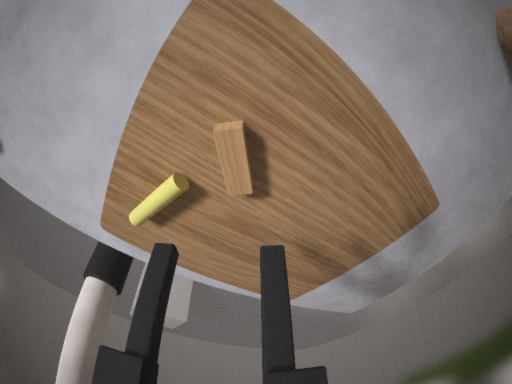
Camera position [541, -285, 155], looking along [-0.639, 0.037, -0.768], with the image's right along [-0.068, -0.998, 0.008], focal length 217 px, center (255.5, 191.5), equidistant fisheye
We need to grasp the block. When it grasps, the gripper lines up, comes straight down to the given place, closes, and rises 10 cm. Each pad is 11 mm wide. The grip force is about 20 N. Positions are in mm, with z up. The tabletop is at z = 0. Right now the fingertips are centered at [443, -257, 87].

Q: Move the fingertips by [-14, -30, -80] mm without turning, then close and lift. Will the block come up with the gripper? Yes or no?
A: No

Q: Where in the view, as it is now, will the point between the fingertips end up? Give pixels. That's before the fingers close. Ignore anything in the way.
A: [266, 180]

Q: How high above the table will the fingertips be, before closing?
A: 7 mm

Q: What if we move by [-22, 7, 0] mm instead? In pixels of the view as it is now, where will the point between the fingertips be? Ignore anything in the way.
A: [214, 270]

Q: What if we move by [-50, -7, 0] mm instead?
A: [240, 288]

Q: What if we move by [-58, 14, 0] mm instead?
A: [215, 292]

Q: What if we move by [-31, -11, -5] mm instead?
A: [244, 270]
